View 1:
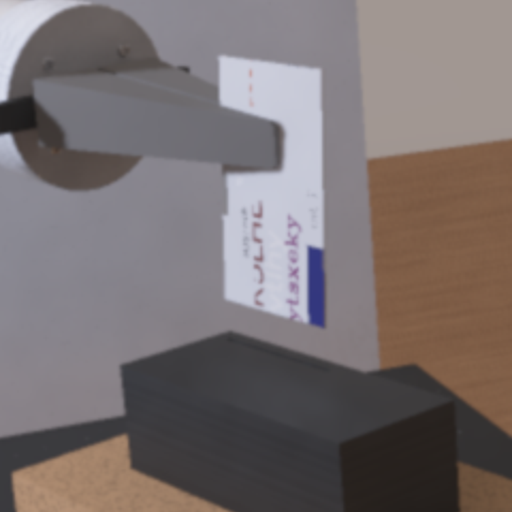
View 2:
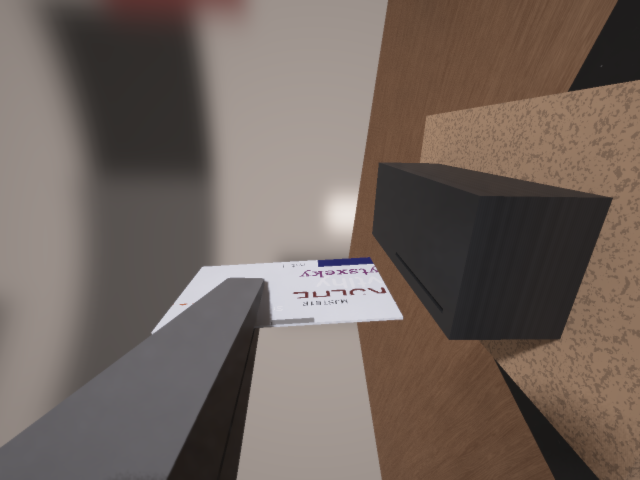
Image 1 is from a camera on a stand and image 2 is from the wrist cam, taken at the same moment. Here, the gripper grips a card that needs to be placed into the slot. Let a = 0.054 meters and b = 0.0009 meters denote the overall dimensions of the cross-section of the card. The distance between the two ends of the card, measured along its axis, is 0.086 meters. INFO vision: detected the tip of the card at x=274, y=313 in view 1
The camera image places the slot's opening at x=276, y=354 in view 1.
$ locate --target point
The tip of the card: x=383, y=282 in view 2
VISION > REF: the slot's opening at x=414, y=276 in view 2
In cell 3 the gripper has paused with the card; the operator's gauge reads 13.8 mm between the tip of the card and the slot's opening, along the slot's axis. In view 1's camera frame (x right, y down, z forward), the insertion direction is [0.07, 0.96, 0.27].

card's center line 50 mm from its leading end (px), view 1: x=271, y=169
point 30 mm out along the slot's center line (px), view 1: x=270, y=270
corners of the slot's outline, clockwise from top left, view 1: x=227, y=339, x=231, y=338, x=329, y=369, x=325, y=370
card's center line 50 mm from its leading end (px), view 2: x=266, y=288
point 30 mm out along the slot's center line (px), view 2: x=345, y=276
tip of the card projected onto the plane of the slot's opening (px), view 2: x=415, y=282
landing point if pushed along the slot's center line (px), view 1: x=277, y=351
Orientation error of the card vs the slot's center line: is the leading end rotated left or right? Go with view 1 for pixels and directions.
left
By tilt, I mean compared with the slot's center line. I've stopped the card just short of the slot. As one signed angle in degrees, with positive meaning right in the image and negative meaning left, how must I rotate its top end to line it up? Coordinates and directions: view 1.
-3°
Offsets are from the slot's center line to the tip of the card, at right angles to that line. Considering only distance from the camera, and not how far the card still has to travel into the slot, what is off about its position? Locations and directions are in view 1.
It is too far from the camera
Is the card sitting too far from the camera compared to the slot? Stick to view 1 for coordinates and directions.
Yes
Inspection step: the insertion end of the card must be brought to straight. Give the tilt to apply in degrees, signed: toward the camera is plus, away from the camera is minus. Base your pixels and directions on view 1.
-2°
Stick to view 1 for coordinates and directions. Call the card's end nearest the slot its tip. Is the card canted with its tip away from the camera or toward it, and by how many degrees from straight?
Tip toward the camera, 2°
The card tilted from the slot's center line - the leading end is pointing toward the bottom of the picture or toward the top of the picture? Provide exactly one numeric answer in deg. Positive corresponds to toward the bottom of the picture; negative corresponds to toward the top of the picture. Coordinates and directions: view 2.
-3
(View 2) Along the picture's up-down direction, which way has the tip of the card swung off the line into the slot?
Upward
